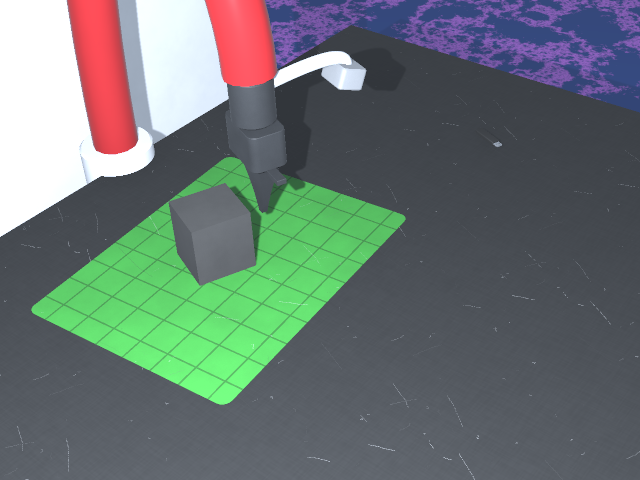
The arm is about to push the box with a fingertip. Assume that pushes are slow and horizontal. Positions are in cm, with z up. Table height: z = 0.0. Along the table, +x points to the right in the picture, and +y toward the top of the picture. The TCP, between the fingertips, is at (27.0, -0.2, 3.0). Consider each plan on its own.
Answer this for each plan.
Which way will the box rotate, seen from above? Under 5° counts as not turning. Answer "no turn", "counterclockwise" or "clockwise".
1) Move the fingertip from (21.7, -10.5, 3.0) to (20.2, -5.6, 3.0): clockwise
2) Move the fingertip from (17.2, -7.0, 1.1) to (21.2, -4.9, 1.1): no turn
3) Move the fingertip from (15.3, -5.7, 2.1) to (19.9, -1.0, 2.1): clockwise
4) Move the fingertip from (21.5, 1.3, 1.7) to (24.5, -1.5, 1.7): clockwise
